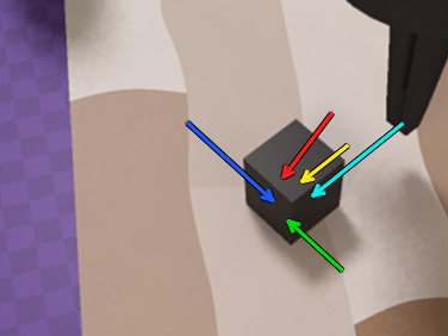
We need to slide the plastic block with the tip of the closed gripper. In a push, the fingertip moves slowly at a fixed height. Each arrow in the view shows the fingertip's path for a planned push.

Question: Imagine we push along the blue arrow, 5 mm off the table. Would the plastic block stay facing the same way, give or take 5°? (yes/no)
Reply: no
